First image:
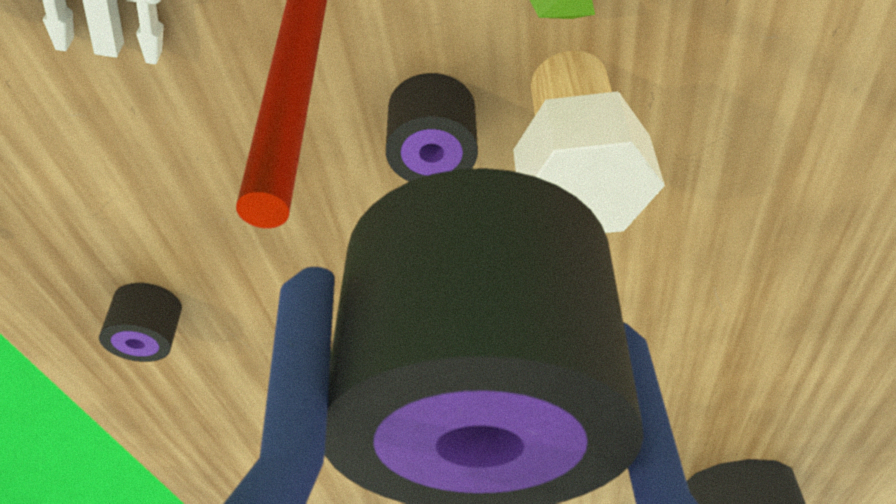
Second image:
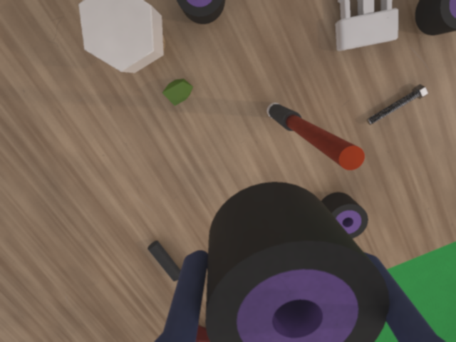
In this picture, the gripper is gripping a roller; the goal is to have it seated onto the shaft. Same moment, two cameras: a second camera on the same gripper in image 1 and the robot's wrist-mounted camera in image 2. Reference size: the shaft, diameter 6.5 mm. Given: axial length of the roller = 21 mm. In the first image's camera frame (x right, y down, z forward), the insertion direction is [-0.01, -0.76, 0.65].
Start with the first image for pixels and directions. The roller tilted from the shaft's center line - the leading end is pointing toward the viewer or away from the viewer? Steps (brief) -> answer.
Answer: If it were straight, the roller would be seen about 51° from end-on
It's seen about 48° from end-on
Its tail end leans 51 - 48 = 3° toward the viewer, so its leading end points away from the viewer
Final answer: away
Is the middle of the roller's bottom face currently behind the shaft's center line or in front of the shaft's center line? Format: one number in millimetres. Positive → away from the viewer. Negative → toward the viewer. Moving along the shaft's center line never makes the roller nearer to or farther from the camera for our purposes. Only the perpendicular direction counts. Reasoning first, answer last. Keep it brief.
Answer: The first image: leading end at (477, 261), shaft at (262, 210)
The second image: leading end at (269, 237), shaft at (351, 158)
Let g be the gap along the axis, d the offset away from the first image's camera, and s the offset to the right in the first image
s ≈ 24.7 mm
In the first image it looks 0.6 mm out along the axis: 0.74 g + 0.66 d - 0.12 s = 0.6
In the second image it looks -3.7 mm out along the axis: 0.49 g - 0.6 d - 0.63 s = -3.7
Solving: g = 13.0 mm, d = -9.2 mm
Final answer: -9.2
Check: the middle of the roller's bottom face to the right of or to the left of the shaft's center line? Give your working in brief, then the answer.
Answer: Leading end at (477, 261), shaft at (262, 210)
Gap along the axis ≈ 13.2 mm
Pushed straight on, it lands at (472, 175)
Its miss has a component of 206.2 px to the right
Scale that way ≈ 8.36 px/mm
Offset = 206.2 / 8.36 = 24.7 mm
Final answer: right
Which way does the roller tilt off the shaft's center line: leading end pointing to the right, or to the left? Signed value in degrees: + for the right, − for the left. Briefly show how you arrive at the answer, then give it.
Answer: Leading end at (477, 261)
20 mm back along its center line: (479, 433)
If it were straight, that would be at (486, 437)
The difference has a component of 8.6 px to the left
At about 11.28 px/mm, that's 8.6 / 11.28 = 0.8 mm
Its tail end leans asin(0.8 / 20) = 2° that way, so its leading end points to the right
Final answer: 2
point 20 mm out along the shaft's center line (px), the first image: (233, 348)
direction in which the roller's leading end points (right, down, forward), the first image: [0.02, -0.74, 0.68]
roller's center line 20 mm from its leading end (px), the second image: (295, 311)
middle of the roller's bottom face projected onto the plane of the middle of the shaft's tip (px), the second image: (262, 210)
